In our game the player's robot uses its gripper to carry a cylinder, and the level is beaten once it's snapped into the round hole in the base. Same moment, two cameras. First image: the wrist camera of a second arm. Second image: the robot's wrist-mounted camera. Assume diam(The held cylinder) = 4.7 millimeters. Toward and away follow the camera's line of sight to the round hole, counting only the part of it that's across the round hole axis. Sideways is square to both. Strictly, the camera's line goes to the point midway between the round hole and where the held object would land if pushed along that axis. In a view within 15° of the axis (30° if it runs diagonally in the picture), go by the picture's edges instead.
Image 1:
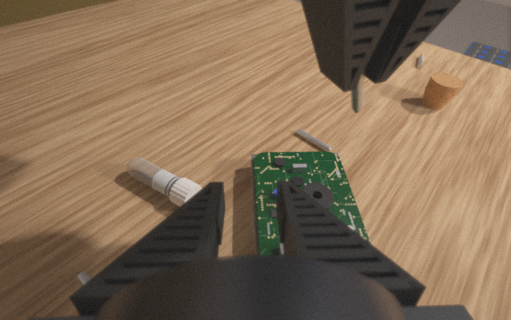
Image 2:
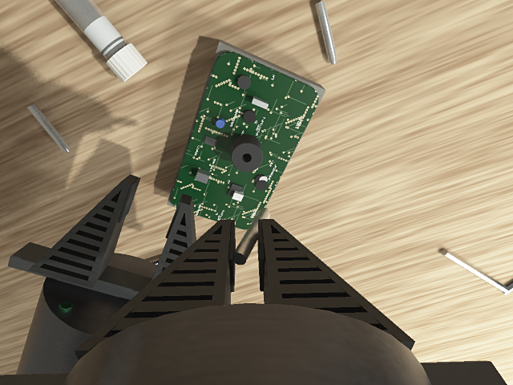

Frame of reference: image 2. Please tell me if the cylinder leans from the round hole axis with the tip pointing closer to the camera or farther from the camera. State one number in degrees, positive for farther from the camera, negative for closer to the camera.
4
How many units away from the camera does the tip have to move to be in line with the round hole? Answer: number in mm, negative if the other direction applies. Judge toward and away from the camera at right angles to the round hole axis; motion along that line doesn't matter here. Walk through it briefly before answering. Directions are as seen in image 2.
Image 2: tip at (266, 210), round hole at (246, 157)
Image 1: tip at (357, 110), round hole at (317, 194)
Let g be the gap along the axis, d the offset away from image 2's camera, and s the offset to the right in image 2
s ≈ 6.9 mm
In image 2 it looks 20.3 mm out along the axis: 0.41 g + 0.91 d - 0.05 s = 20.3
In image 1 it looks 36.0 mm out along the axis: 0.61 g - 0.48 d + 0.63 s = 36.0
Solving: g = 51.5 mm, d = -0.5 mm
Answer: 0.5
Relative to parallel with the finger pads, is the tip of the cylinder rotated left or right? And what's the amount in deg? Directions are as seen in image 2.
20° right
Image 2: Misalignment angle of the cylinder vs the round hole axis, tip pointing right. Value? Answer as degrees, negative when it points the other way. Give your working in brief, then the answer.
Tip at (266, 210)
20 mm back along its center line: (249, 240)
If it were straight, that would be at (269, 244)
The difference has a component of 20.1 px left
At about 3.03 px/mm, that's 20.1 / 3.03 = 6.6 mm
Its tail end leans asin(6.6 / 20) = 19° that way, so its tip points right
Answer: 19
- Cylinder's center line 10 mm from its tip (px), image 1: (357, 90)
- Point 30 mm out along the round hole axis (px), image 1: (331, 154)
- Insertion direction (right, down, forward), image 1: [-0.04, 0.68, 0.73]
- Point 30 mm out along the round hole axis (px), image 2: (247, 185)
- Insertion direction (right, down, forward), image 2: [-0.04, -0.51, 0.86]
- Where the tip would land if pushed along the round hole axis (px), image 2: (260, 156)
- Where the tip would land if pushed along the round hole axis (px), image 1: (327, 189)
